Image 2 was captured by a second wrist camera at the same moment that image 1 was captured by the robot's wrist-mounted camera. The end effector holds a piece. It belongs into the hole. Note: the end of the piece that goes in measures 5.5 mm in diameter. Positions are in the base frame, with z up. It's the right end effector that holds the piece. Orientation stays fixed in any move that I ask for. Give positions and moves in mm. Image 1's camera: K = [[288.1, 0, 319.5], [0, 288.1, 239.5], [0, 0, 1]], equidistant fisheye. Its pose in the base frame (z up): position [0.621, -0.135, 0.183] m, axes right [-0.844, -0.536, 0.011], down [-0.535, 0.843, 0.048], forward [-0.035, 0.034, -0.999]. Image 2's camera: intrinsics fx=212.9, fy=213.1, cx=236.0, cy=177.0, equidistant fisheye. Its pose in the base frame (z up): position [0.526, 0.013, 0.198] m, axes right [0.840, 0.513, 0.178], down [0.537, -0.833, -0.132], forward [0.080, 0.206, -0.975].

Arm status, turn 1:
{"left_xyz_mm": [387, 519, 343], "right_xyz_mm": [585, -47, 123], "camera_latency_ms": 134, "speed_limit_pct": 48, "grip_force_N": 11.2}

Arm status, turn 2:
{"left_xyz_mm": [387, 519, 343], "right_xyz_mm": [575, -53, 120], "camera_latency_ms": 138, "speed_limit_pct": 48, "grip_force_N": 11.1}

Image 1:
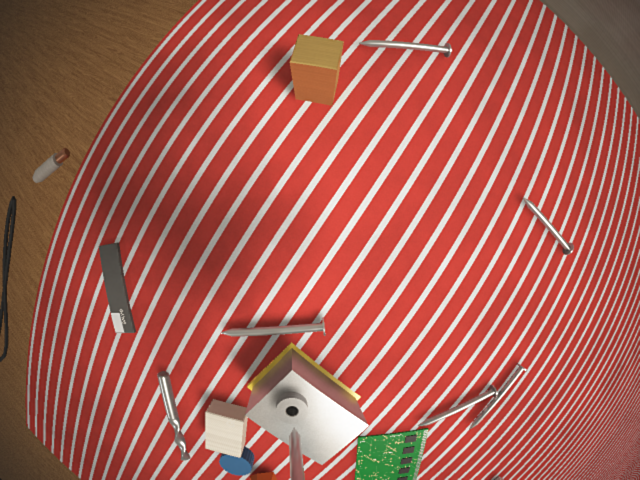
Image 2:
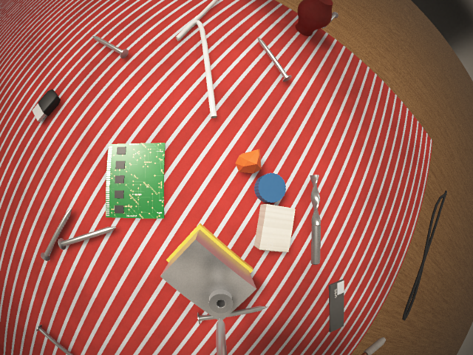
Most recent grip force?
11.1 N
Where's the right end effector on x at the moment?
575
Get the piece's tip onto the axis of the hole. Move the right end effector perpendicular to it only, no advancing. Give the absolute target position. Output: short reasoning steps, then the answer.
Now at [575, -53, 120]
Move by [0, 1, 0]
x: 575 + 0 = 575
y: -53 + 1 = -52
z: 120 + 0 = 120
=> [575, -52, 120]
